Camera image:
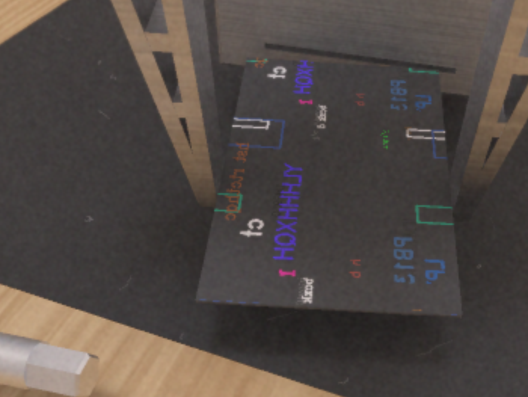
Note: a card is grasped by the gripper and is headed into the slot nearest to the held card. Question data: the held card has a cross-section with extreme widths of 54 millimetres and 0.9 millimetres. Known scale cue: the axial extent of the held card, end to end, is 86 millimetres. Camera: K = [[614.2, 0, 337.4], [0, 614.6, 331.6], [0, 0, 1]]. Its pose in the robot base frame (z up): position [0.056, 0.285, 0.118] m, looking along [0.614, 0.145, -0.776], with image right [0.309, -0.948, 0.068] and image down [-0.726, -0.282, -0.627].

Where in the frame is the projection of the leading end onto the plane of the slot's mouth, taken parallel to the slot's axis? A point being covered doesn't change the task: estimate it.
[344, 60]
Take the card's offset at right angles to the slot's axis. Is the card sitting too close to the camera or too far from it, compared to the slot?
Too far
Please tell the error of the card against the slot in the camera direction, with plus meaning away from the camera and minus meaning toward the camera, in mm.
+1.7 mm
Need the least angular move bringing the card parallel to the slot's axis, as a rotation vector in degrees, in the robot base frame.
[-1, 4, -6]
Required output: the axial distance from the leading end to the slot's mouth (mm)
2.8 mm
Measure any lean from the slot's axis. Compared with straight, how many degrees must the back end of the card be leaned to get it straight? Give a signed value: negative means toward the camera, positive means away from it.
-4°
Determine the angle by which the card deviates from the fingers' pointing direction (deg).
90 degrees
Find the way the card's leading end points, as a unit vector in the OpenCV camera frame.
[0.04, -0.82, 0.57]
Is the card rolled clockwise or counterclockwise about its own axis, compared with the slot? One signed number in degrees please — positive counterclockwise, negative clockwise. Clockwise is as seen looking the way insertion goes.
1
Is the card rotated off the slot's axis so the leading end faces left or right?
Left
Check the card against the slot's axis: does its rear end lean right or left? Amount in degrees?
Right, 6 degrees
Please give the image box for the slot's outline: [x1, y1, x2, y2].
[267, 43, 453, 73]
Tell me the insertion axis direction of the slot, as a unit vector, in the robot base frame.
[0.98, 0.18, 0.00]
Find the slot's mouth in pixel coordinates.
[359, 58]
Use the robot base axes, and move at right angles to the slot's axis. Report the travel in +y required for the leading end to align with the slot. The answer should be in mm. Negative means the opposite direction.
-4.3
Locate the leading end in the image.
[343, 64]
